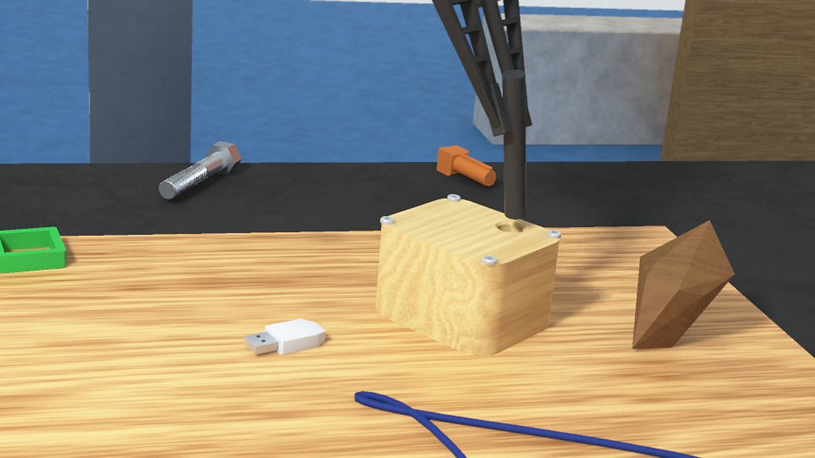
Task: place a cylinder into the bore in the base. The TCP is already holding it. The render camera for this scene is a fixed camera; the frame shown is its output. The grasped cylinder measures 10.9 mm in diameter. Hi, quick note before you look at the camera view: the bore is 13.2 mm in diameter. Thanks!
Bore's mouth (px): (510, 226)
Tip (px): (515, 214)
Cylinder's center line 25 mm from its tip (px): (515, 169)
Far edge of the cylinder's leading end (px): (515, 208)
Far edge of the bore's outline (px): (511, 222)
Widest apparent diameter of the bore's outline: 26 px
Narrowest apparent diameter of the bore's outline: 9 px
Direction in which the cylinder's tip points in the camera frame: [0.06, 0.86, 0.51]
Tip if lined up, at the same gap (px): (512, 213)
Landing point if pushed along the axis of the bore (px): (513, 228)
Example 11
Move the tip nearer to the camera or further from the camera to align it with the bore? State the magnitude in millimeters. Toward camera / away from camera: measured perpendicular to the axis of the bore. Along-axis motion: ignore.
1.0 mm further
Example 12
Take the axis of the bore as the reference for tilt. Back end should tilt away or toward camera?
away
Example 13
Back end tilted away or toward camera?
toward
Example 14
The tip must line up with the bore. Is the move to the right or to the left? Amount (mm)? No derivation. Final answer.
1.7 mm left
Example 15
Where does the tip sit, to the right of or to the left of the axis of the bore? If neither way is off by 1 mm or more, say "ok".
Right
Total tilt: 12 degrees
